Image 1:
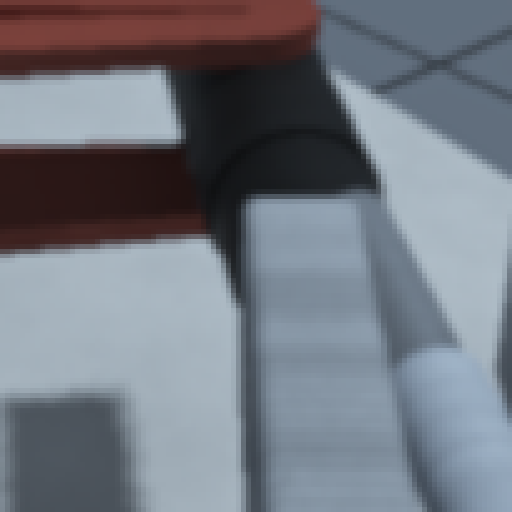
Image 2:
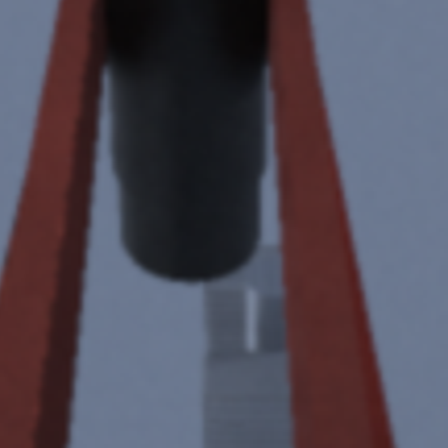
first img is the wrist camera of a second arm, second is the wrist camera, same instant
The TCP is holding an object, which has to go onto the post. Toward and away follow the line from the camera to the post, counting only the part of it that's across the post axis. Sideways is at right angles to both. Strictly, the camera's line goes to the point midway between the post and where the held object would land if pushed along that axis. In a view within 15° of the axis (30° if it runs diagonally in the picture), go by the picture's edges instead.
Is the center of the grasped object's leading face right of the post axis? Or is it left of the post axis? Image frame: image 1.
Left

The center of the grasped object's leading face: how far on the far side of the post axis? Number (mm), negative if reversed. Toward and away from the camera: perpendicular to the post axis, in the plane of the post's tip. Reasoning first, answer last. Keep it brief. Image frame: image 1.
Image 1: leading end at (318, 271), post at (353, 225)
Image 2: leading end at (190, 232), post at (272, 276)
Let g be the gap along the axis, d the offset away from image 1's camera, and s the offset to the right in image 1
s ≈ -4.6 mm
In image 1 it looks -2.6 mm out along the axis: 0.57 g - 0.82 d - 0.03 s = -2.6
In image 2 it looks 4.8 mm out along the axis: 0.7 g + 0.26 d + 0.66 s = 4.8
Solving: g = 7.9 mm, d = 8.8 mm
So: 8.8

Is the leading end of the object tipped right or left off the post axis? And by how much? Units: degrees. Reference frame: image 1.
1 degree left
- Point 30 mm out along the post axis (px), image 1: (283, 76)
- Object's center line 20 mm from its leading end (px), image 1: (278, 165)
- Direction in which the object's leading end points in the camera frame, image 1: [0.14, 0.48, -0.87]
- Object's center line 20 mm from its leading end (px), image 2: (187, 97)
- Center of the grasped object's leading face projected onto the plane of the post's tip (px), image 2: (192, 281)
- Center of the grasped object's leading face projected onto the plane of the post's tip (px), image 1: (338, 319)

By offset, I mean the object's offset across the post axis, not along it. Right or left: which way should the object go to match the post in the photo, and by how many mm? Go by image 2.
Right, 9.8 mm

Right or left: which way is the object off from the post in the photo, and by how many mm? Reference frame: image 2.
Left, 9.8 mm
